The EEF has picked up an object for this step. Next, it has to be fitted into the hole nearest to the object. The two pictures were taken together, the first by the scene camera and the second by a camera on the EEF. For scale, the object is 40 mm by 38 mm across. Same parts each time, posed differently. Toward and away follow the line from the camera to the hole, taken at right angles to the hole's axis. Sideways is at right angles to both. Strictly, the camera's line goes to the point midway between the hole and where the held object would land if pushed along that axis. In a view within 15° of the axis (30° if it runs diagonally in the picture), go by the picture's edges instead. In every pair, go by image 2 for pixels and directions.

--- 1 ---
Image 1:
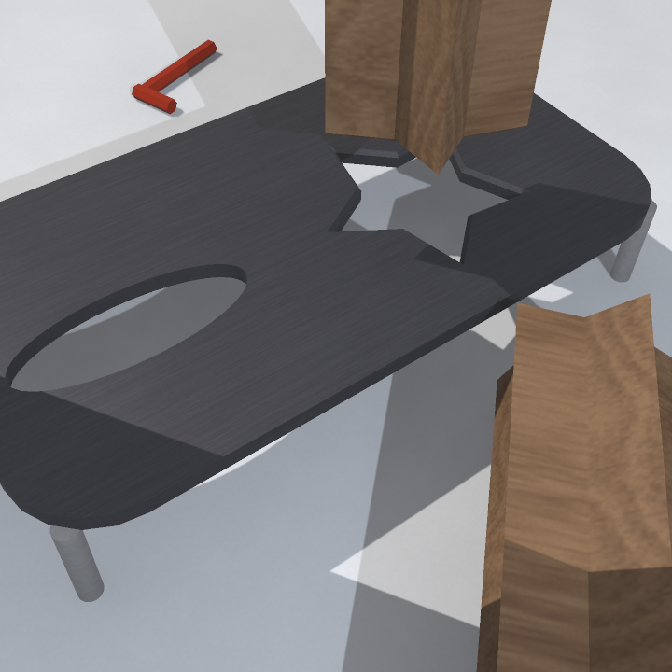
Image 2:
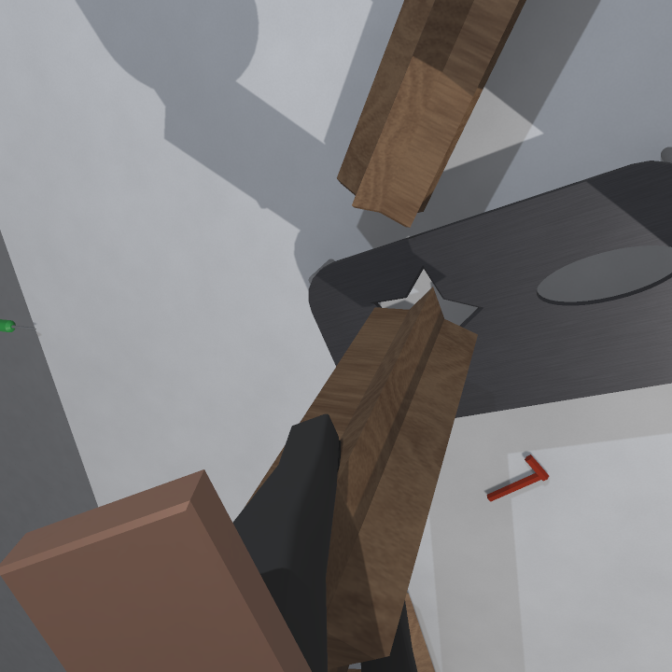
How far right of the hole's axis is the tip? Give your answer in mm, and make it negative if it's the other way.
+1.2
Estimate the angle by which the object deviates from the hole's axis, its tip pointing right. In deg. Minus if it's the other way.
-1
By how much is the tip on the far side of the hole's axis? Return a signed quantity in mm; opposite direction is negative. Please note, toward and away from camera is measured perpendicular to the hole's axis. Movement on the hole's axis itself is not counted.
-8.6
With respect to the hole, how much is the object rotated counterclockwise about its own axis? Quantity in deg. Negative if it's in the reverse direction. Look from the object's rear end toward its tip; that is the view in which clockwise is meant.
-14

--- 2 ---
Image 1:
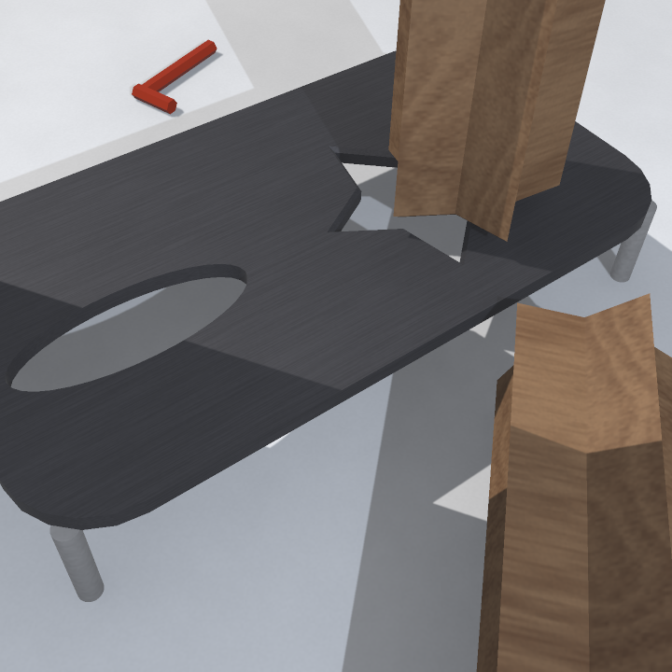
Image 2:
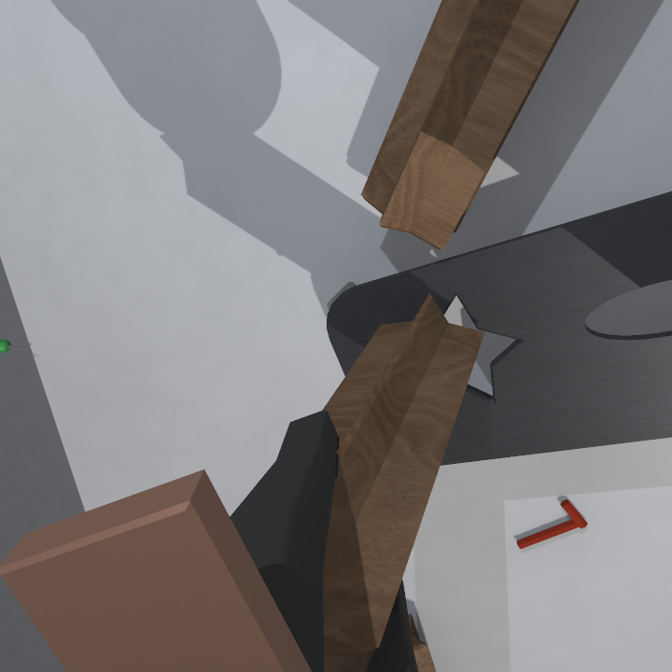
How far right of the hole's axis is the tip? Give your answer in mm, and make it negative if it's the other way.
-10.3
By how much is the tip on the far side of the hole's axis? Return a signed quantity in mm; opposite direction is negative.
-2.2
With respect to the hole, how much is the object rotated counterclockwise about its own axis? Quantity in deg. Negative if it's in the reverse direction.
0

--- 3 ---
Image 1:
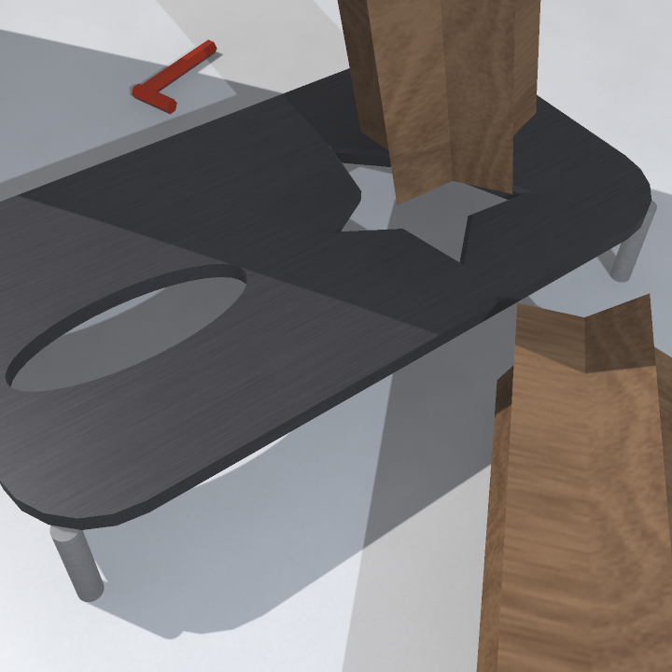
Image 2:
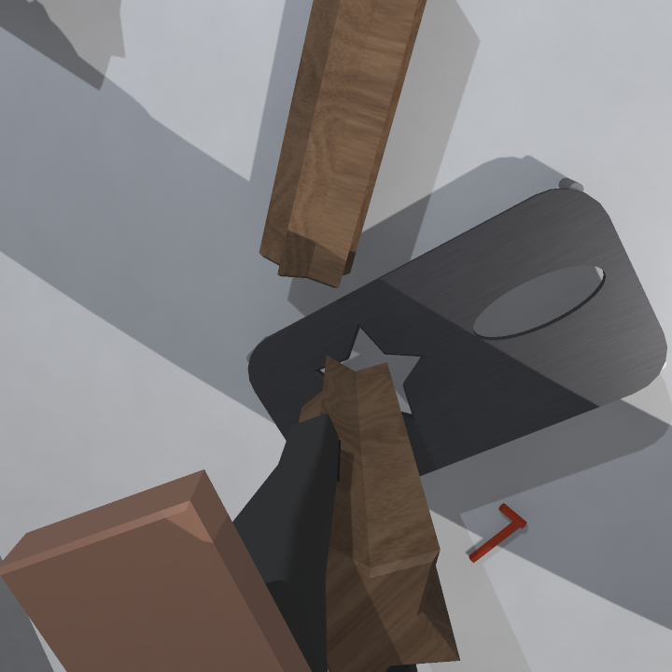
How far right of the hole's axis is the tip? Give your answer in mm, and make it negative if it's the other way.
-5.1
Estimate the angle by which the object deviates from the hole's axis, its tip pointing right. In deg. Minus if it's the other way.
-8
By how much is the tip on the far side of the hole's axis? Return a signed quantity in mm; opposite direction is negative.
+6.0
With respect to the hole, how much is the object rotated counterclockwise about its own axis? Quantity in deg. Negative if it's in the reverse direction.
+17

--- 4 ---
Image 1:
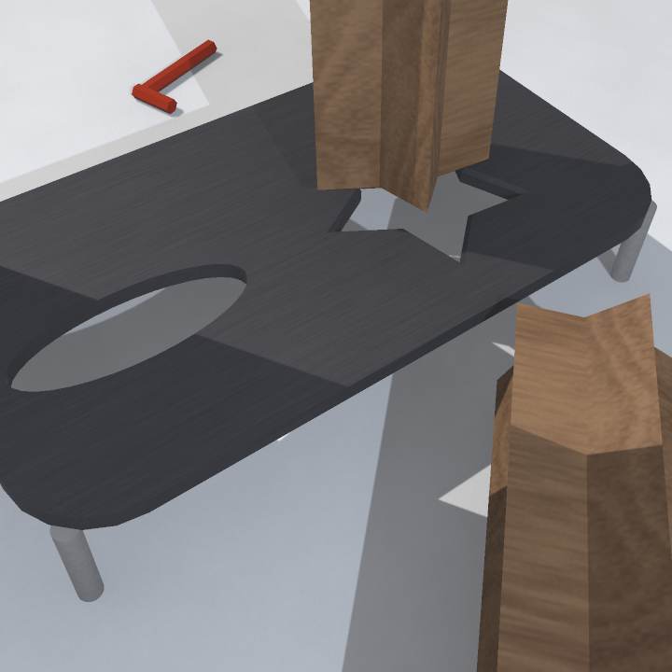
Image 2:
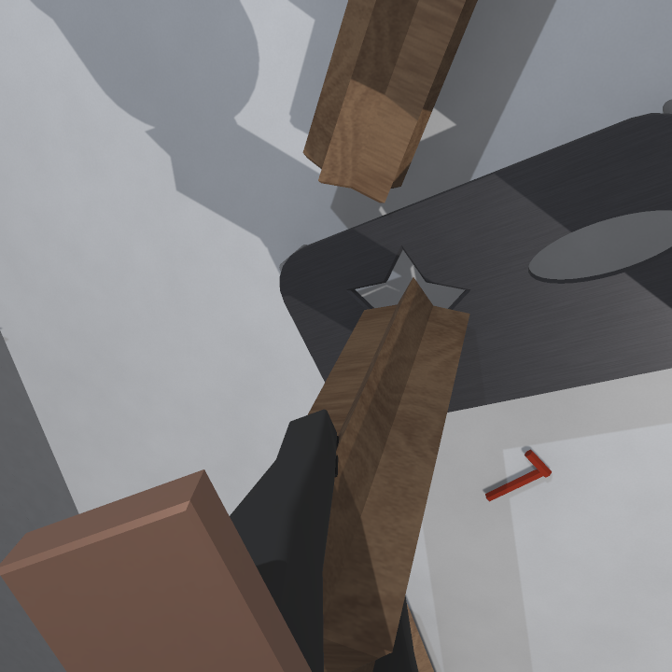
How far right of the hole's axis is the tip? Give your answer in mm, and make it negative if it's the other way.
+6.2
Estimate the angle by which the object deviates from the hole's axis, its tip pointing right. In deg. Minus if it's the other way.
-3
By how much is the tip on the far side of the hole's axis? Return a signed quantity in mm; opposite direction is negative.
+1.5
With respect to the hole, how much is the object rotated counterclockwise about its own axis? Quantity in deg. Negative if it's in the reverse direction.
-2

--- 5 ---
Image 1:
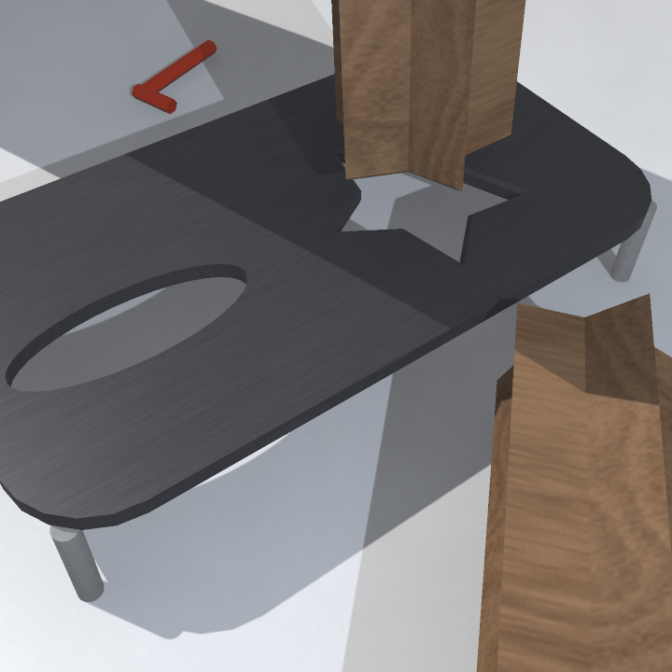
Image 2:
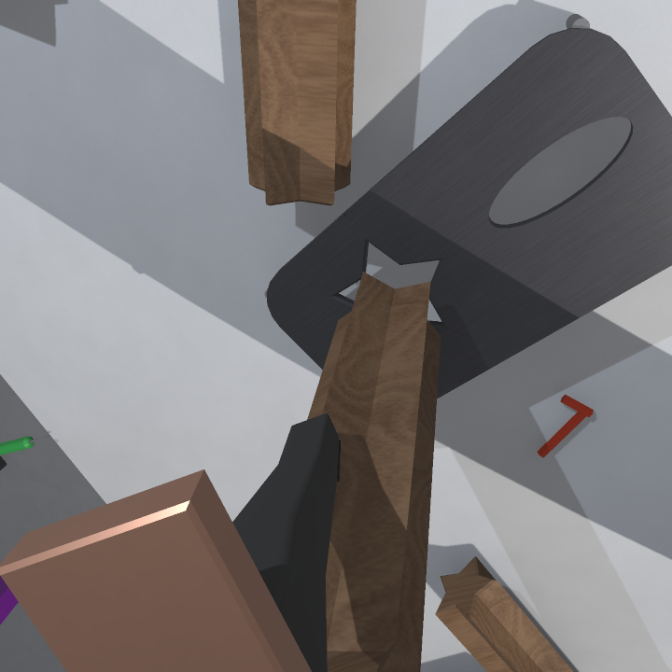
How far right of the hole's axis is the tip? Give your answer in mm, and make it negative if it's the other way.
+2.0
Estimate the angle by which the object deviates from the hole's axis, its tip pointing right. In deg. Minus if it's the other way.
-5
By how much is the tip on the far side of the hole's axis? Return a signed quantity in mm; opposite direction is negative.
+1.4
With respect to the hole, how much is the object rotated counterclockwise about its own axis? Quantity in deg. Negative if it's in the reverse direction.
+5
